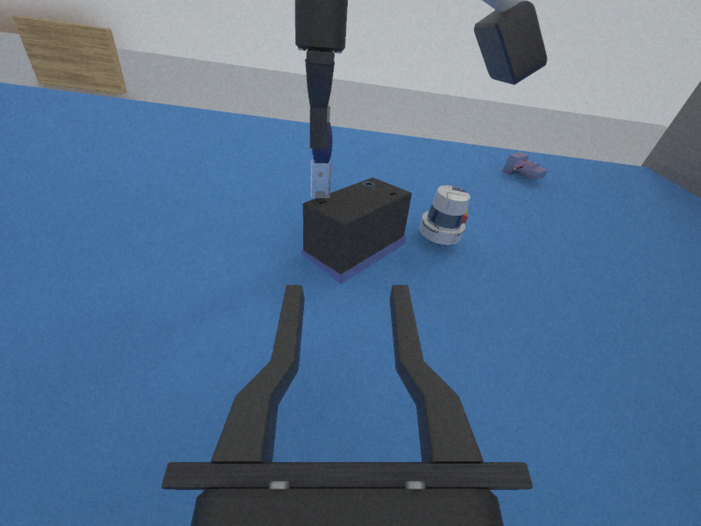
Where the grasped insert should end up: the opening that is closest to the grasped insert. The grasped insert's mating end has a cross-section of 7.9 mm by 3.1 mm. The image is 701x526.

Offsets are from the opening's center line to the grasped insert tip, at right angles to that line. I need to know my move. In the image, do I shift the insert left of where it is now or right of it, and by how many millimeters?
Right of it, 1.8 mm
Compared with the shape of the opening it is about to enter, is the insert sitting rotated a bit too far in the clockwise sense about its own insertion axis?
Yes
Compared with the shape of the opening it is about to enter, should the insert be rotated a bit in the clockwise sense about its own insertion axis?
No
